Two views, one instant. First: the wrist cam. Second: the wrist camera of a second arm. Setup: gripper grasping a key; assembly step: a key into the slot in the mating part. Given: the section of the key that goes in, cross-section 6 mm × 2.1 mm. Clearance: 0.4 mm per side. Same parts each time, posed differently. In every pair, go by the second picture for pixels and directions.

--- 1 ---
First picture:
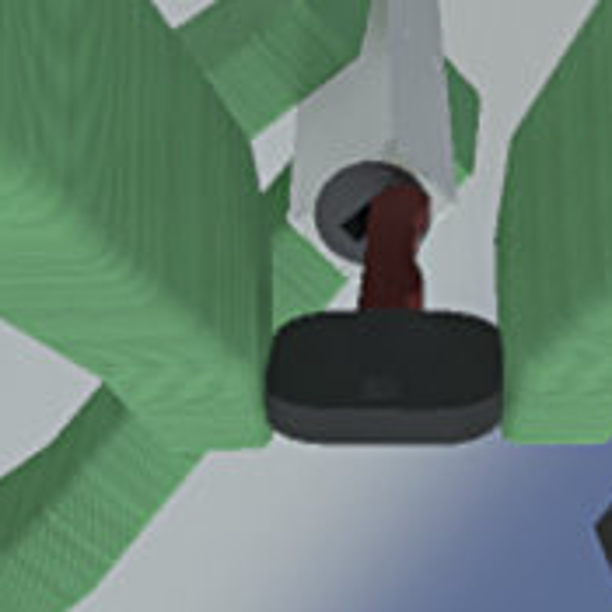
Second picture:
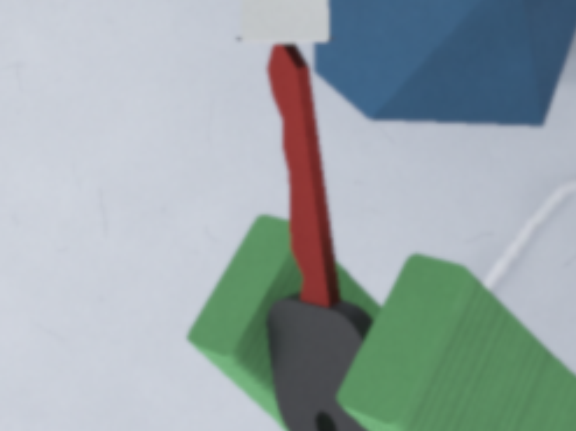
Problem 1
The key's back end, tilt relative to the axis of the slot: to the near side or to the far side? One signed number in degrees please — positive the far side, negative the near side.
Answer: 2

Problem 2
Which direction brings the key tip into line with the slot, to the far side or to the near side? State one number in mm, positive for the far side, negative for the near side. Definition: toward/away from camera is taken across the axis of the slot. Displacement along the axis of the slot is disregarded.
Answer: -4.1

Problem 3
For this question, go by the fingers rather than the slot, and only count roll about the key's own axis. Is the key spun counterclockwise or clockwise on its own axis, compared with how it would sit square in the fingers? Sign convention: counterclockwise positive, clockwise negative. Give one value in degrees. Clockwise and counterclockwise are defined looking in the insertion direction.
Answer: 0

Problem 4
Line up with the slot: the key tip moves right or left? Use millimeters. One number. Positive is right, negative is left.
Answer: 0.2

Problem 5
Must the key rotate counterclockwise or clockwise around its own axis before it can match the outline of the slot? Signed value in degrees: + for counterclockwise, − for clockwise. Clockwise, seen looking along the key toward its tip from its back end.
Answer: 41

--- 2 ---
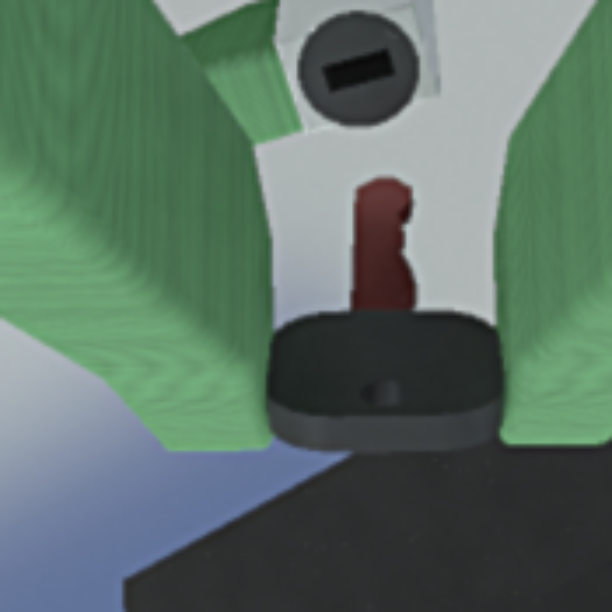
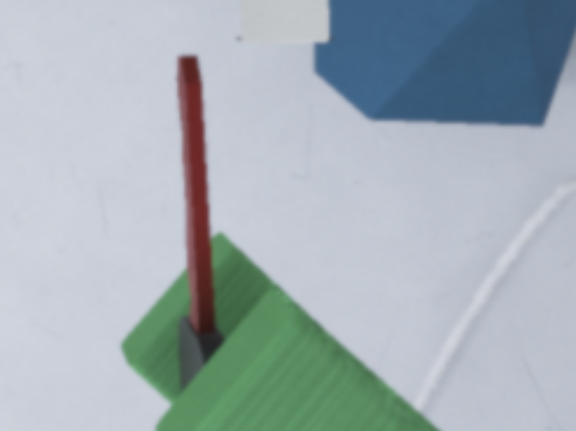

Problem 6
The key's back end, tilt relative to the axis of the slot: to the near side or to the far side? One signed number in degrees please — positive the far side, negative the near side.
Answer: 0

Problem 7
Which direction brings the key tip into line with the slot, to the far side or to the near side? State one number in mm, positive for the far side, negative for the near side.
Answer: 0.2

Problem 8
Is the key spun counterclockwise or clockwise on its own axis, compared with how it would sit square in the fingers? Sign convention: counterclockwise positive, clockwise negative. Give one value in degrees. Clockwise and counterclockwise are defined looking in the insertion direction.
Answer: 0

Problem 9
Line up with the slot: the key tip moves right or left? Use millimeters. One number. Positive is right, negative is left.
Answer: 11.8

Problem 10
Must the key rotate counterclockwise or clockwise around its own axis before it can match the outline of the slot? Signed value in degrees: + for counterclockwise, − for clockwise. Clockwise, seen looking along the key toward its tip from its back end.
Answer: 15
